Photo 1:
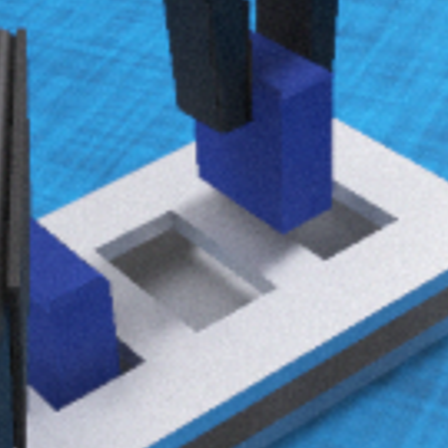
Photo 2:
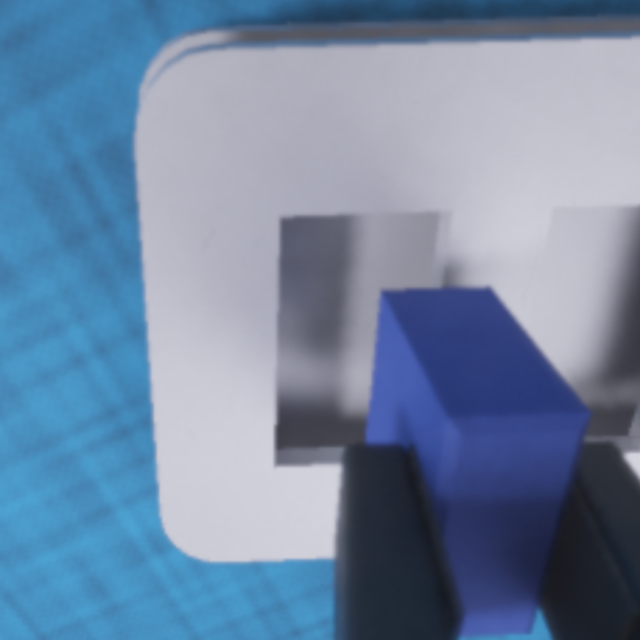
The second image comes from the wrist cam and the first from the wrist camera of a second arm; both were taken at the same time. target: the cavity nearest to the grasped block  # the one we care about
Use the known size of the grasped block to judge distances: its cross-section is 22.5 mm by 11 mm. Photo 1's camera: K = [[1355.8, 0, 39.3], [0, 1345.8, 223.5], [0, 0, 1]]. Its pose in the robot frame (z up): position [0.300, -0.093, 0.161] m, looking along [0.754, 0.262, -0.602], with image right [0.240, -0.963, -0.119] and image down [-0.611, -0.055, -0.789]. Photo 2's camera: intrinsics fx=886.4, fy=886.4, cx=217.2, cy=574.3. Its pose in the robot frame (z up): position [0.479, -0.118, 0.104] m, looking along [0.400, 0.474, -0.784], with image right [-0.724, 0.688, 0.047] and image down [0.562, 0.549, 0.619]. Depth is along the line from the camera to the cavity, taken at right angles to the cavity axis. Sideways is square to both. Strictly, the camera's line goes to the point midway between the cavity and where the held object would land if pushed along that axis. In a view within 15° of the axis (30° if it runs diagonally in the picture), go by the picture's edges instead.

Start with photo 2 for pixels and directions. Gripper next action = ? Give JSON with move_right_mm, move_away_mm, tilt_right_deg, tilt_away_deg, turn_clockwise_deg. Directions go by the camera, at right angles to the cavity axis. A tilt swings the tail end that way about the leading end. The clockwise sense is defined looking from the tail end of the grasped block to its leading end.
{"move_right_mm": -4.5, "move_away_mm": -5.8, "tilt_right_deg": 0, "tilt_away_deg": 0, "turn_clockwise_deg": 0}
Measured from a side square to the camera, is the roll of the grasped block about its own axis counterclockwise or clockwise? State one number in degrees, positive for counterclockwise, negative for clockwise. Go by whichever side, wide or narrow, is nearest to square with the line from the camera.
-30
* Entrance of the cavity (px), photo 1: (304, 202)
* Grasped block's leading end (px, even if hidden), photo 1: (263, 196)
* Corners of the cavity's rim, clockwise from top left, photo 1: (214, 187), (286, 150), (399, 219), (324, 261)
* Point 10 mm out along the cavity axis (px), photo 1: (304, 156)
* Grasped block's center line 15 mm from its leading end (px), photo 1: (261, 124)
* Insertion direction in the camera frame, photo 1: [0.12, 0.79, 0.60]
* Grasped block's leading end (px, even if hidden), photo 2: (419, 387)
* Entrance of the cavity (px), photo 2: (355, 350)
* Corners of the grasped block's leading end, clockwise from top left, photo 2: (387, 295), (476, 292), (447, 467), (369, 470)
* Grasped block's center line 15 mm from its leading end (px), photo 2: (455, 459)
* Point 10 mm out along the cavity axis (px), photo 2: (372, 393)
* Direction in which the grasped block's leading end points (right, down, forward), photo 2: [-0.05, -0.62, 0.78]
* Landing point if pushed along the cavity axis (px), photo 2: (413, 374)
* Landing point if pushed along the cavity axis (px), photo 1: (263, 210)
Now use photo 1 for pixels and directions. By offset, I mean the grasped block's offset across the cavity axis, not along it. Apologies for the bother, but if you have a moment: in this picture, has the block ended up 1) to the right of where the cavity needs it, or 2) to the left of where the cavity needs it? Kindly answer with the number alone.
2
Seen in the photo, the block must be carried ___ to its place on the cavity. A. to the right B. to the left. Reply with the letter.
A
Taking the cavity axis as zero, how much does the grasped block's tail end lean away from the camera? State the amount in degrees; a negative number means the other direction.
0
